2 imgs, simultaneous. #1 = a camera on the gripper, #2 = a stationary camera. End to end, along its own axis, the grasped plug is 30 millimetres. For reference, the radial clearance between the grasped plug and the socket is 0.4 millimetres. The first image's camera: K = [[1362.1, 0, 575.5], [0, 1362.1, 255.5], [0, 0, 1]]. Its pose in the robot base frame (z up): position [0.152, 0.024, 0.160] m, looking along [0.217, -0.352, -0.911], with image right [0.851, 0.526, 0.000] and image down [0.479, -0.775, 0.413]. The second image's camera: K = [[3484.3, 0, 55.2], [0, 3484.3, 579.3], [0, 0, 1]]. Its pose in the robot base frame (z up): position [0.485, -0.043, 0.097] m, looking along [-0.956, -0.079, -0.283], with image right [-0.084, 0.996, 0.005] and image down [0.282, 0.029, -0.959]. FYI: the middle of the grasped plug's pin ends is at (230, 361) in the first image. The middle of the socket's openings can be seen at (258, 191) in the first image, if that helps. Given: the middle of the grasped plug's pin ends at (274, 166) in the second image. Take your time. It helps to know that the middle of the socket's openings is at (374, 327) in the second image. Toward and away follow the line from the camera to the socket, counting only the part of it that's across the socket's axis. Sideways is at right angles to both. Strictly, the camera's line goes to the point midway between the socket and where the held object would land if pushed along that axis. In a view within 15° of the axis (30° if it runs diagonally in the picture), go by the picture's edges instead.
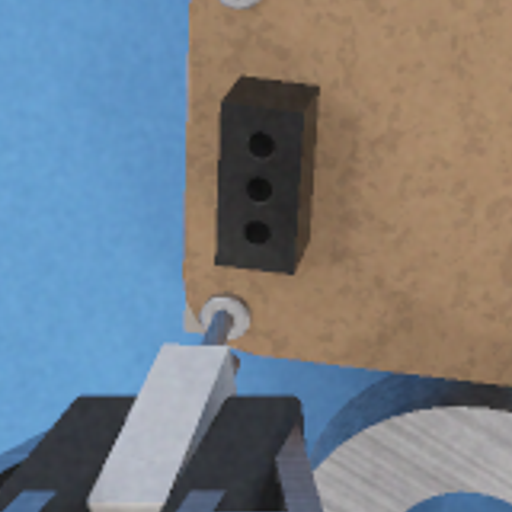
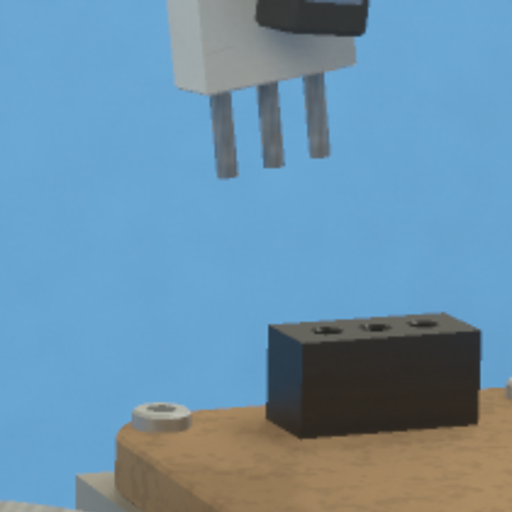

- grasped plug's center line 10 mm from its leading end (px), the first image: (205, 424)
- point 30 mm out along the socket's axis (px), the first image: (185, 319)
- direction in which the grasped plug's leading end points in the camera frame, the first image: [0.02, -0.52, 0.86]
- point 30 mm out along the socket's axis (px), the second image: (384, 17)
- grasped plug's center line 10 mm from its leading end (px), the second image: (264, 61)
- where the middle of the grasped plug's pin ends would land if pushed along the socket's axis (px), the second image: (270, 337)
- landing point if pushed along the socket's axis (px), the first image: (265, 288)

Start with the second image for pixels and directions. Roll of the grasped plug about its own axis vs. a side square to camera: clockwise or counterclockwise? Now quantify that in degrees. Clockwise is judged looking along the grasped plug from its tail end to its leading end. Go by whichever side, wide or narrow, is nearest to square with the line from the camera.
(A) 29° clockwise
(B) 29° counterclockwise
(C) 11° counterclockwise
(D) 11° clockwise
B

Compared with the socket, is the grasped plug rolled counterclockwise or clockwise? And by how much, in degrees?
8° counterclockwise

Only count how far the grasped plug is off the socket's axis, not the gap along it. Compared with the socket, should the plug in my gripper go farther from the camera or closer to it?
It should go farther from the camera.

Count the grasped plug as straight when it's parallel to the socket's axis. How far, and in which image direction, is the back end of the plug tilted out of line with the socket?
6° to the left

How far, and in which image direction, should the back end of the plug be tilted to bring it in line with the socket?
6° to the right
